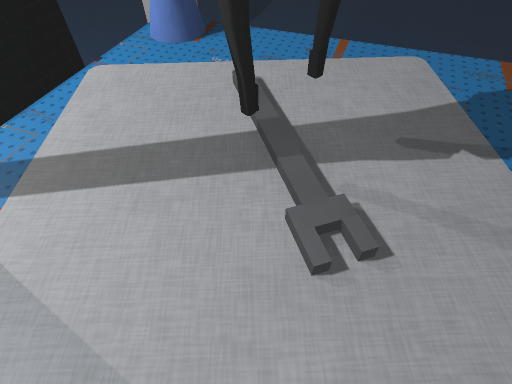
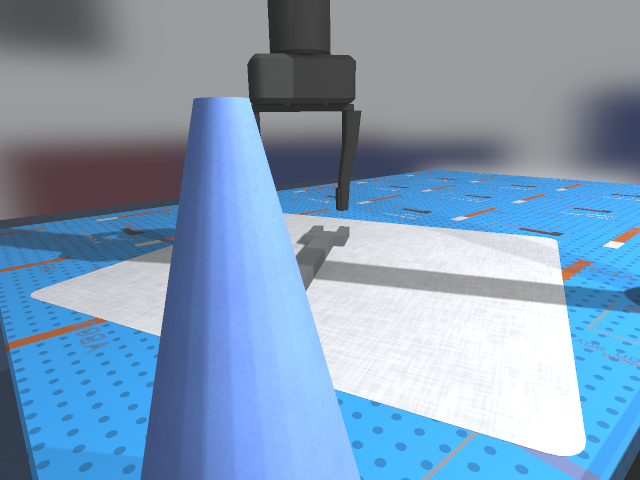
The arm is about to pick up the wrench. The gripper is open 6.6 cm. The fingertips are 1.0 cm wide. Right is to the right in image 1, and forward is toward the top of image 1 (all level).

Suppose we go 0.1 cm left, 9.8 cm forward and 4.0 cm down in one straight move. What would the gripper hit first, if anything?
Nothing
